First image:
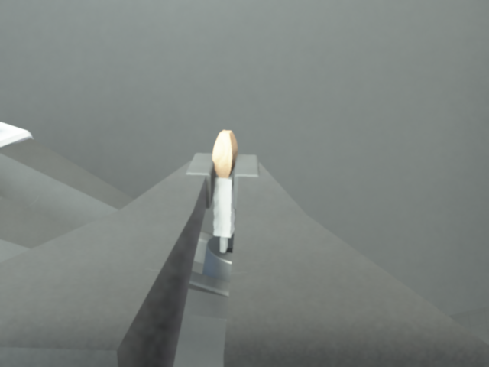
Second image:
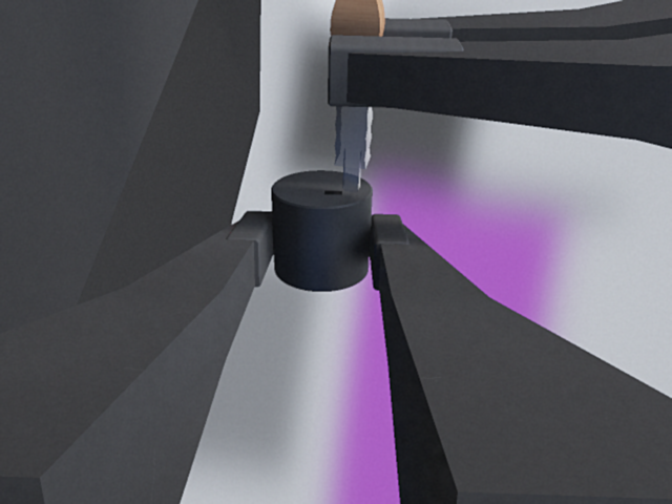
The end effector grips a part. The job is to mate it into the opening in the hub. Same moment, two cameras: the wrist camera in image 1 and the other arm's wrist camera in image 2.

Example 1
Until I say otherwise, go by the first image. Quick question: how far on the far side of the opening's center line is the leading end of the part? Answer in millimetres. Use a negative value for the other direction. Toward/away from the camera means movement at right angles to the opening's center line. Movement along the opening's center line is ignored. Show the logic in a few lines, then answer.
The first image: leading end at x=223, y=250, opening at x=229, y=249
The second image: leading end at x=351, y=190, opening at x=333, y=192
Let g be the gap along the axis, d the offset away from the first image's camera, and s the offset to the right in the first image
s ≈ -2.3 mm
In the first image it looks -0.8 mm out along the axis: 0.88 g + 0.47 d = -0.8
In the second image it looks 4.7 mm across the axis (right is positive): -1.0 d + 0.06 s = 4.7
Solving: g = 1.7 mm, d = -4.8 mm
Answer: -4.8

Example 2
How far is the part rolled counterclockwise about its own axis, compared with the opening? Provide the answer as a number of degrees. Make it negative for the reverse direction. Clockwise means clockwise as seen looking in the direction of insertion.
-10

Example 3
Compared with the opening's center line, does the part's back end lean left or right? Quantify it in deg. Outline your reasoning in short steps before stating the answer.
Leading end at x=223, y=250
30 mm back along its center line: x=225, y=181
If it were straight, that would be at x=235, y=182
The difference has a component of 10.4 px left
At about 2.59 px/mm, that's 10.4 / 2.59 = 4.0 mm
Its back end leans asin(4.0 / 30) = 8° that way, so its leading end points right
Answer: Left, 8°
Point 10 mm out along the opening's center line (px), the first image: x=233, y=228
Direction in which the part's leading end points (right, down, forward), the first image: [-0.03, 0.95, 0.32]
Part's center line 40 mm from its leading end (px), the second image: x=357, y=27
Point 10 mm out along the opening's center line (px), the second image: x=333, y=156
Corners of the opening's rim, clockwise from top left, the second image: x=324, y=190, x=341, y=190, x=341, y=194, x=323, y=194
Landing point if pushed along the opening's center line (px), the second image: x=351, y=196
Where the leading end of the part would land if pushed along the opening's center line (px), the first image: x=223, y=254

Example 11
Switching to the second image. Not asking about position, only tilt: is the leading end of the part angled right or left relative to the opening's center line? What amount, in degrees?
0°
